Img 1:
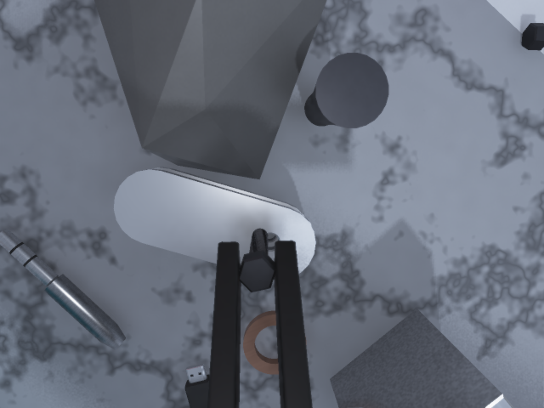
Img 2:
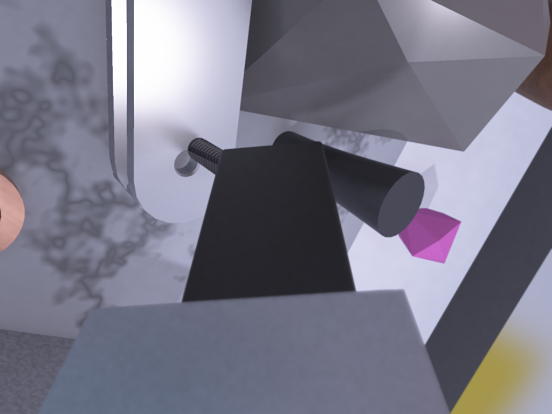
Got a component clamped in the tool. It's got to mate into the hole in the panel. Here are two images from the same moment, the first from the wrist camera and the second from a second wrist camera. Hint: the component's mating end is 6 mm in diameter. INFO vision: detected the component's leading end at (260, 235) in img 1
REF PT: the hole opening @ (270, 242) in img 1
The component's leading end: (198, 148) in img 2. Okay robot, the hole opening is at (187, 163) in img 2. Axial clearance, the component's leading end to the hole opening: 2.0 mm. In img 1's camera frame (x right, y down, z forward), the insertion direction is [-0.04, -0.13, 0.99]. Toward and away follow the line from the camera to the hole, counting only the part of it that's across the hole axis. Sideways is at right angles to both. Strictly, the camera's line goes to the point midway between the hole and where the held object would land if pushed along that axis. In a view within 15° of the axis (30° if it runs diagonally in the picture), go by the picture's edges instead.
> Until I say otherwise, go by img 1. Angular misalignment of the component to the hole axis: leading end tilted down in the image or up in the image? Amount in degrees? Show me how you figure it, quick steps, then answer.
Leading end at (260, 235)
30 mm back along its center line: (258, 259)
If it were straight, that would be at (261, 256)
The difference has a component of 2.5 px down in the image
At about 3.27 px/mm, that's 2.5 / 3.27 = 0.8 mm
Its tail end leans asin(0.8 / 30) = 2° that way, so its leading end points up in the image
So: 2° up
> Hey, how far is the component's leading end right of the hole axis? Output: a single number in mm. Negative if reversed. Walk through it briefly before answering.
Leading end at (260, 235), hole at (270, 242)
Gap along the axis ≈ 2.0 mm
Pushed straight in, it lands at (259, 234)
Its miss has a component of 10.5 px left
Scale that way ≈ 2.67 px/mm
Offset = 10.5 / 2.67 = 3.9 mm
So: -3.9
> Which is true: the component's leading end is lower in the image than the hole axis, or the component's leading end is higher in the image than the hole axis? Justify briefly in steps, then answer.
Leading end at (260, 235), hole at (270, 242)
Gap along the axis ≈ 2.0 mm
Pushed straight in, it lands at (259, 234)
Its miss has a component of 7.5 px up in the image
Scale that way ≈ 2.62 px/mm
Offset = 7.5 / 2.62 = 2.9 mm
So: Higher
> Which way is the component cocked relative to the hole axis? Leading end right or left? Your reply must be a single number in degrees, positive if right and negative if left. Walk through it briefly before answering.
Leading end at (260, 235)
30 mm back along its center line: (258, 259)
If it were straight, that would be at (261, 256)
The difference has a component of 3.1 px left
At about 3.35 px/mm, that's 3.1 / 3.35 = 0.9 mm
Its tail end leans asin(0.9 / 30) = 2° that way, so its leading end points right
So: 2
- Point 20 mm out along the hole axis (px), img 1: (272, 255)
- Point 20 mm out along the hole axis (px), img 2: (227, 192)
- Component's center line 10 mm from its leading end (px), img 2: (216, 160)
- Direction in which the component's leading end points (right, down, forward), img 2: [-0.58, -0.39, 0.72]
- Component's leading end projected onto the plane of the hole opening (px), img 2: (194, 146)
